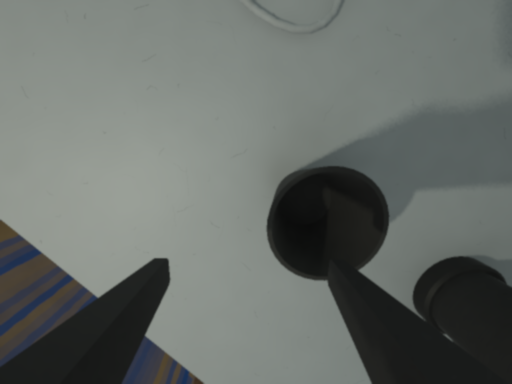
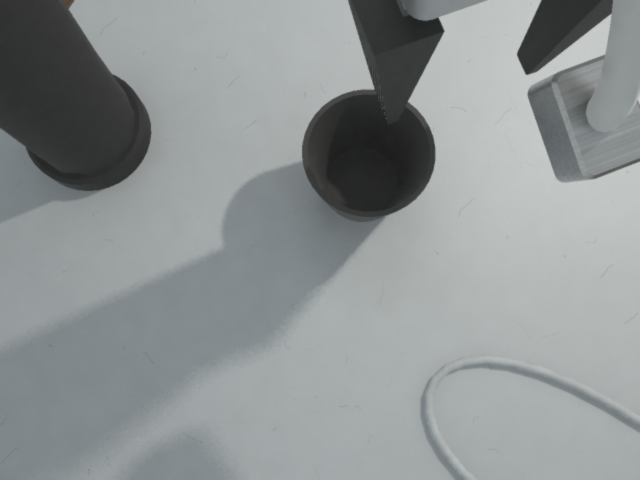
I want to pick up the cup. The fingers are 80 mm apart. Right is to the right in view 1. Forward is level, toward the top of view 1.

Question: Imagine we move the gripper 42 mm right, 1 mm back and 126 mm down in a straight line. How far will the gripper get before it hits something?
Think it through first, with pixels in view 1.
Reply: Path of the gripper's tip: (249, 270) to (289, 201)
Height above the table: 114 mm to -12 mm
After 102 mm, a finger hits the cup at (372, 251).
Answer: About 102 mm
